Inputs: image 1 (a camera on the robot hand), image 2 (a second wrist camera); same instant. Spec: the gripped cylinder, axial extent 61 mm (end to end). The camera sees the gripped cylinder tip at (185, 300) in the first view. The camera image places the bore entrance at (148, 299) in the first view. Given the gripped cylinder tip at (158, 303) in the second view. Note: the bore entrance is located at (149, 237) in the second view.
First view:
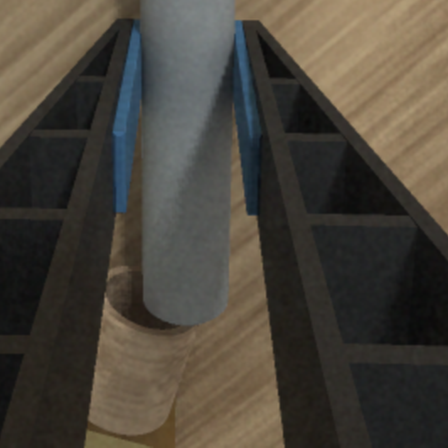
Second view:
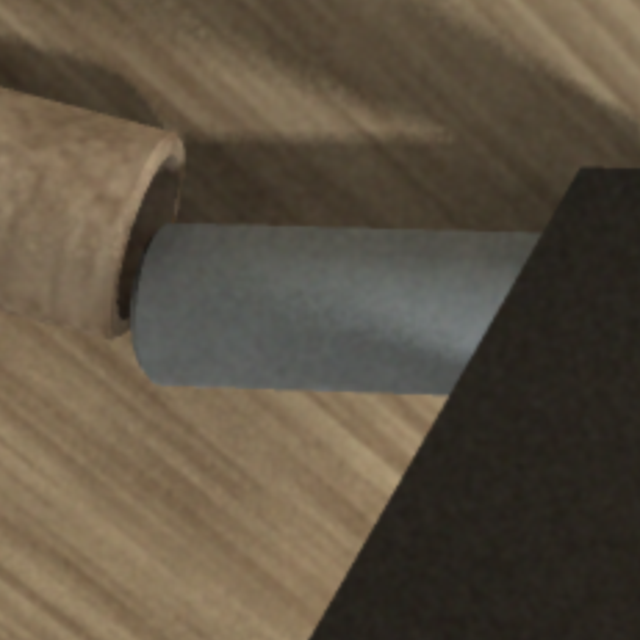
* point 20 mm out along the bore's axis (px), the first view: (185, 180)
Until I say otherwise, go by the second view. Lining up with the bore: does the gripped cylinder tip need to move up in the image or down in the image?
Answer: up
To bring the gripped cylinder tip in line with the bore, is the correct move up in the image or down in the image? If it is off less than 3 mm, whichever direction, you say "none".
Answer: up
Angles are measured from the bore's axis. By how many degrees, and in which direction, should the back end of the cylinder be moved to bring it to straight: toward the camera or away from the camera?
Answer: 10°, away from the camera
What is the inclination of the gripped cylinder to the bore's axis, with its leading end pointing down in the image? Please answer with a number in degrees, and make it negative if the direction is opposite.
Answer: 12
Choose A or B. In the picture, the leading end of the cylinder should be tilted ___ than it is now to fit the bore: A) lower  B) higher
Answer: B
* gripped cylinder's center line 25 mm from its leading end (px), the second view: (477, 313)
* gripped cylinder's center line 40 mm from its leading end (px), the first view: (187, 45)
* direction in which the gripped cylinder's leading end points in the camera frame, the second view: [-1.00, -0.02, 0.07]
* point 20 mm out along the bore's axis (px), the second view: (403, 302)
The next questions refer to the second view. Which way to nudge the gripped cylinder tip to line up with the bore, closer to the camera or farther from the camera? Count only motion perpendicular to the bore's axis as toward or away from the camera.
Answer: closer
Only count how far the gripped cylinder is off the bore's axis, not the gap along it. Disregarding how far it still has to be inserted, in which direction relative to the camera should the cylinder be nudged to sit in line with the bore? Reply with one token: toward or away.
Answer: toward
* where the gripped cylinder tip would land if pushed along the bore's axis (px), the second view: (137, 298)
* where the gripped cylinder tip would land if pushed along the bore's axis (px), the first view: (182, 310)
